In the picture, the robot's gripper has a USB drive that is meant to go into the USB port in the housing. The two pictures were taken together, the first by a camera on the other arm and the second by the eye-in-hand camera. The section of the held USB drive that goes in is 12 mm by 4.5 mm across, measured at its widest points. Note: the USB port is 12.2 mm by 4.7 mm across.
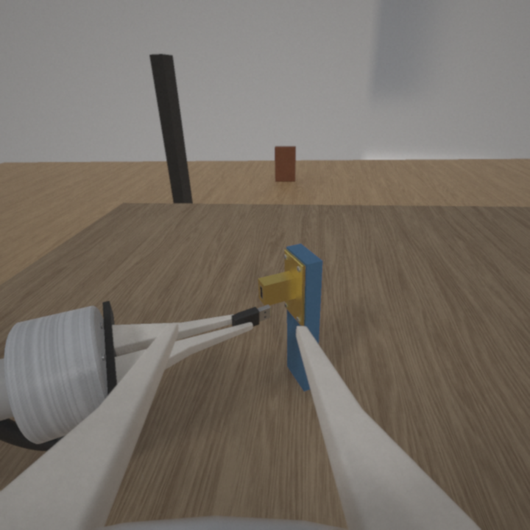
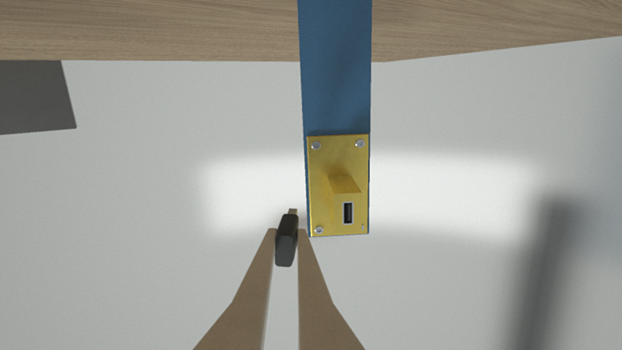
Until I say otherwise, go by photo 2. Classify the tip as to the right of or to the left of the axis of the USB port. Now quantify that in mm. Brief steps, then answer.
Tip at (292, 218), USB port at (347, 213)
Gap along the axis ≈ 4.7 mm
Pushed straight in, it lands at (292, 215)
Its miss has a component of 54.3 px to the left
Scale that way ≈ 1.83 px/mm
Offset = 54.3 / 1.83 = 29.7 mm
So: left, 29.7 mm
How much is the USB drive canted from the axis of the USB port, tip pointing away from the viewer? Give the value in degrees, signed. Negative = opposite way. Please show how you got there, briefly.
Tip at (292, 218)
30 mm back along its center line: (285, 246)
If it were straight, that would be at (292, 246)
The difference has a component of 1.3 px toward the viewer
At about 2.06 px/mm, that's 1.3 / 2.06 = 0.6 mm
Its back end leans asin(0.6 / 30) = 1° that way, so its tip points away from the viewer
So: 1
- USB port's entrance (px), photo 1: (261, 292)
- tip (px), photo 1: (269, 311)
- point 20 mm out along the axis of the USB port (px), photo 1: (241, 297)
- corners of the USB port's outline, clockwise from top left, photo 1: (260, 285), (262, 288), (262, 299), (260, 296)
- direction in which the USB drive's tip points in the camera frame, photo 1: [0.87, -0.26, 0.41]
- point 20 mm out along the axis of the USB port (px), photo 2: (354, 229)
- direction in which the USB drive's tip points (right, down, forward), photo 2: [0.06, -0.27, 0.96]
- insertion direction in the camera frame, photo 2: [-0.05, -0.27, 0.96]
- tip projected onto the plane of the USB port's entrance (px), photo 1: (274, 309)
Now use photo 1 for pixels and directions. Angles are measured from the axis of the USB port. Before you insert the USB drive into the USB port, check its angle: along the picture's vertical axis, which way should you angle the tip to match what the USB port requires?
Down
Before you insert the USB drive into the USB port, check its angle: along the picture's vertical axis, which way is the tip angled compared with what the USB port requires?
Up
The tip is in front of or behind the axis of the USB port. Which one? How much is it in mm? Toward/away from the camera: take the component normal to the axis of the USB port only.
in front, 24.0 mm
